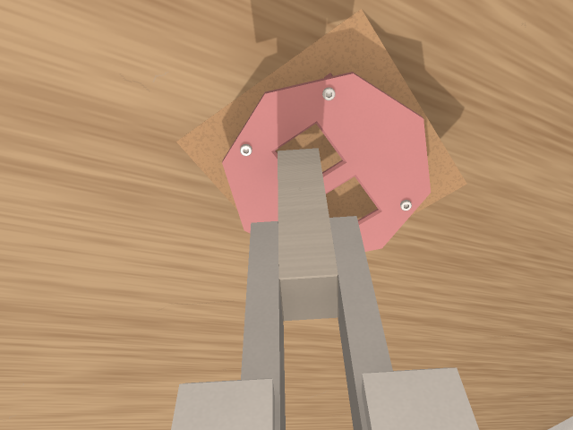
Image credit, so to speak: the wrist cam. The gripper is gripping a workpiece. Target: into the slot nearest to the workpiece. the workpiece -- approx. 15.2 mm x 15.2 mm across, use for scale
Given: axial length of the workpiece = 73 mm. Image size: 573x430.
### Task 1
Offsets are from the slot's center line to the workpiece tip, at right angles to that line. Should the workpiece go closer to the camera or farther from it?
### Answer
Closer
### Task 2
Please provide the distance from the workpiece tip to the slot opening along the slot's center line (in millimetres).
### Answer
2 mm
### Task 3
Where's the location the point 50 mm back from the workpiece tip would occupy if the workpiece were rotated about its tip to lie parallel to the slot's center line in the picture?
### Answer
(305, 242)
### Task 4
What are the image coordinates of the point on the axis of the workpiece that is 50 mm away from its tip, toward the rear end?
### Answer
(305, 246)
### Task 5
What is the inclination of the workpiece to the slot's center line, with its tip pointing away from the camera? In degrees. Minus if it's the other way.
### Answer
-2
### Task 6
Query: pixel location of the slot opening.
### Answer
(309, 156)
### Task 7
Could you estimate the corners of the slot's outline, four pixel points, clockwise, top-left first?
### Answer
(274, 151), (316, 124), (343, 161), (303, 187)
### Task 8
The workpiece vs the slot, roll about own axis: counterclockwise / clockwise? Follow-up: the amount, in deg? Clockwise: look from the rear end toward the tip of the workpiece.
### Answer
clockwise, 32°
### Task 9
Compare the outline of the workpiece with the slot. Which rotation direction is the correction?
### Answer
Counterclockwise
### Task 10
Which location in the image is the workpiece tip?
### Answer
(299, 167)
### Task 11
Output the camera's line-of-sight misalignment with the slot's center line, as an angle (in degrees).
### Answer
26°
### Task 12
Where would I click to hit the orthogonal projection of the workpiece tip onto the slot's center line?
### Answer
(309, 159)
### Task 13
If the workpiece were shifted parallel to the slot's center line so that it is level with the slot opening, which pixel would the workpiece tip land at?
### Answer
(298, 164)
